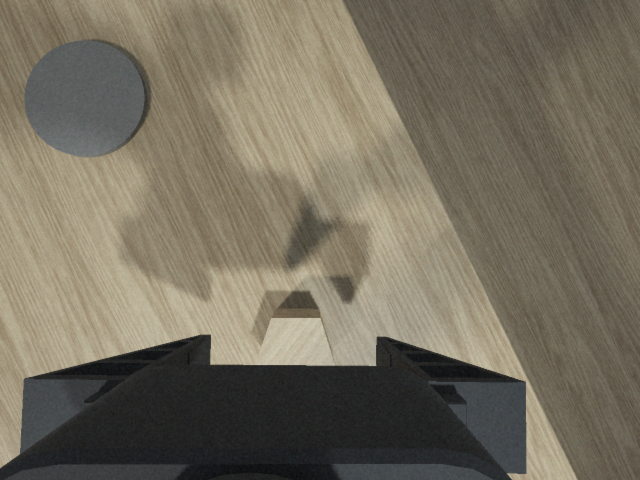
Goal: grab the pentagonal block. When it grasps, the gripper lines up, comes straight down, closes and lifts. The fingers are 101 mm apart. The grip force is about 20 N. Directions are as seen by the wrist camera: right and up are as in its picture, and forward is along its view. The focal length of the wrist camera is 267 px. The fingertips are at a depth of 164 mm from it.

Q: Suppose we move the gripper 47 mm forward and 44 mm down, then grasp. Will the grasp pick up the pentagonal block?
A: No.

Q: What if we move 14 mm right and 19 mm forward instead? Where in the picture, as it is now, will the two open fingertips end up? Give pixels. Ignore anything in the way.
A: (243, 337) and (391, 339)

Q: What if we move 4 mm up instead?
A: (210, 341) and (376, 343)

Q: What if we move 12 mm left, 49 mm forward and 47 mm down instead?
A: (221, 383) and (348, 384)
